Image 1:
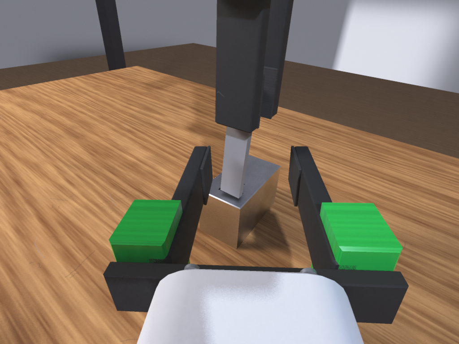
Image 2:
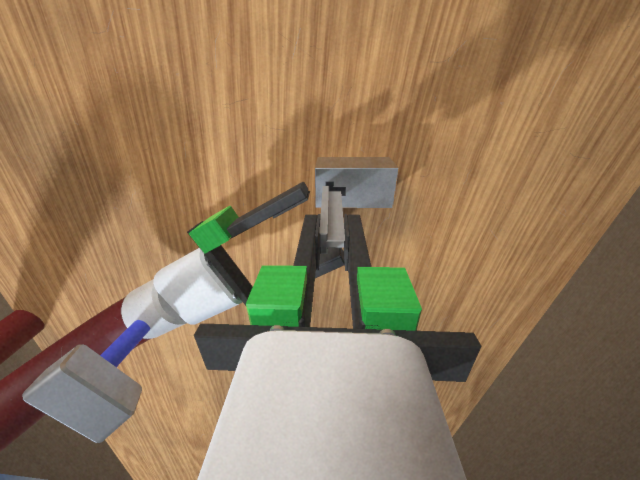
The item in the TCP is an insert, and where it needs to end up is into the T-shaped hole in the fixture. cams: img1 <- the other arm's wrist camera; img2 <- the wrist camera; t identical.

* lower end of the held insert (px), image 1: [234, 189]
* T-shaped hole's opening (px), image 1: [234, 187]
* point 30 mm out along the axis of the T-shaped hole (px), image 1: [237, 151]
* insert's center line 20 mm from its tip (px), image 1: [238, 165]
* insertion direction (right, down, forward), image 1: [-0.04, 0.83, 0.56]
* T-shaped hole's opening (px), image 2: [335, 191]
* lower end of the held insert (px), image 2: [331, 194]
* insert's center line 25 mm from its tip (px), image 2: [331, 207]
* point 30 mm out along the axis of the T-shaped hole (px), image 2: [336, 205]
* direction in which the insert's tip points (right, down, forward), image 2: [0.06, -0.54, 0.84]
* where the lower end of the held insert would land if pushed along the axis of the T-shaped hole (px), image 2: [331, 193]
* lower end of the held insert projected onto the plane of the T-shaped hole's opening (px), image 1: [234, 191]
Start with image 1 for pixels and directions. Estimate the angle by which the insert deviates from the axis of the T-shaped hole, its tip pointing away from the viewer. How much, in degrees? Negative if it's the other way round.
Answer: 1.1
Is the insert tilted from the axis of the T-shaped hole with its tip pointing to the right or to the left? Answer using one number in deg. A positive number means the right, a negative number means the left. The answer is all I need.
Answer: -3.0
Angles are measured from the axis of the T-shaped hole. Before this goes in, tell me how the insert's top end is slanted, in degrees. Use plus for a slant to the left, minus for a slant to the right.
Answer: -3.0°
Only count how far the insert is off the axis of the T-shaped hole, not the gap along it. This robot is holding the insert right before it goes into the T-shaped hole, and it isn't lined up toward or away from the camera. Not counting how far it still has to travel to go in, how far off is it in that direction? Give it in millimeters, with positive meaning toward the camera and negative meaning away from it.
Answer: +3.7 mm
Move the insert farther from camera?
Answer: Yes
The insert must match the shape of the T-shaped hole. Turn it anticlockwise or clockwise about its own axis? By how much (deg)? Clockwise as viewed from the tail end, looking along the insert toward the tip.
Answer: clockwise, 0.8 degrees
